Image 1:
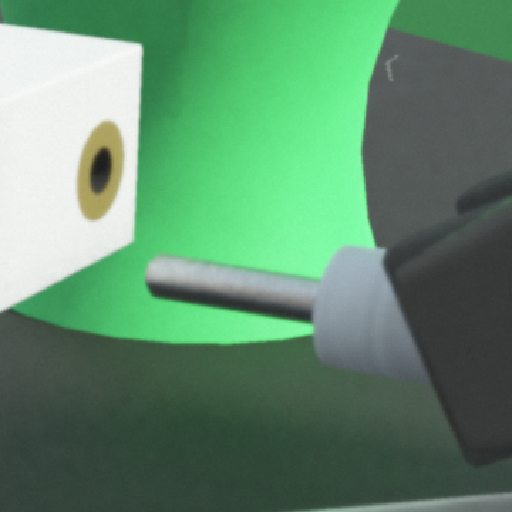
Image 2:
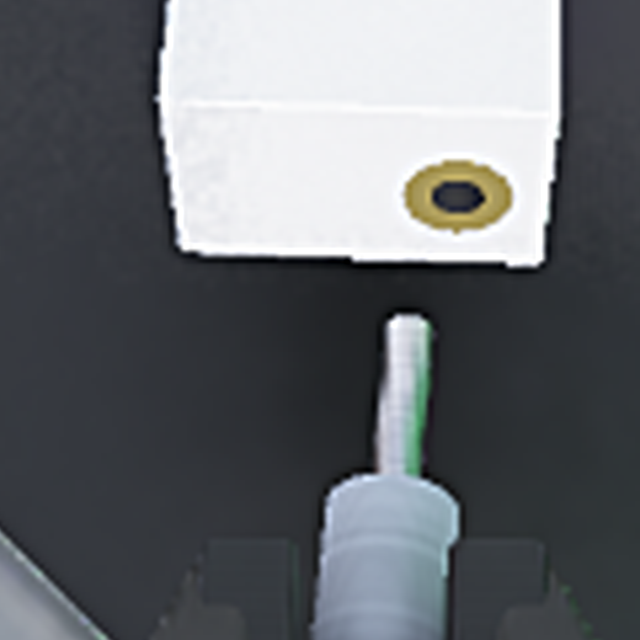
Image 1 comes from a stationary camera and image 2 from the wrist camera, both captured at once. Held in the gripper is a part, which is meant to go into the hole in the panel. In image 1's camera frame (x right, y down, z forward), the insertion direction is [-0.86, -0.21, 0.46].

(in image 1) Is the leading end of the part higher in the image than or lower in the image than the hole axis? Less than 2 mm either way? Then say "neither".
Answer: lower
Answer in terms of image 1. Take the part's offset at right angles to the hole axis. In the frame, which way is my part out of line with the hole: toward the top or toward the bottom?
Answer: bottom
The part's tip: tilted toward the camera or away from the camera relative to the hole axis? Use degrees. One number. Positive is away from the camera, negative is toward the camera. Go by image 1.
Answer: 3
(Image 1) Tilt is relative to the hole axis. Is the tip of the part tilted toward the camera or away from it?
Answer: away
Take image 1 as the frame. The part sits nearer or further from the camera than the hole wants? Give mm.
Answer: Nearer, 1.0 mm.
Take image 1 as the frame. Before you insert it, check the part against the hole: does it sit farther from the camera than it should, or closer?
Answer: Closer
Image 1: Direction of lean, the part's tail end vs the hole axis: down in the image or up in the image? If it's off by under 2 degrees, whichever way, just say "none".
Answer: none
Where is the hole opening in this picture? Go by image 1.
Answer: (100, 170)
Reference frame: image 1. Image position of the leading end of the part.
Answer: (152, 274)
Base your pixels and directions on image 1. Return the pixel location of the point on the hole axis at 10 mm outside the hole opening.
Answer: (201, 188)
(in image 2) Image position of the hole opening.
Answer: (457, 197)
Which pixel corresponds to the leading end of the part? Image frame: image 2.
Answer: (410, 326)
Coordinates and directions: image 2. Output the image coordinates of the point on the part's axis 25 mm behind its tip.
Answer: (385, 588)
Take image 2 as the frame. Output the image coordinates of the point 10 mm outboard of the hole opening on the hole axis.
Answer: (454, 299)
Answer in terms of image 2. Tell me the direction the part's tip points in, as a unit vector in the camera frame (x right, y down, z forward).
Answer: [0.08, -0.89, 0.45]
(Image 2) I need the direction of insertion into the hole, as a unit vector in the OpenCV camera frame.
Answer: [0.04, -0.91, 0.41]
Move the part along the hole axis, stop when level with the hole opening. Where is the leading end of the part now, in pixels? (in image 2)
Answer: (412, 252)
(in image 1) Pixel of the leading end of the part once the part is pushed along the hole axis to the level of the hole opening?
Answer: (78, 260)
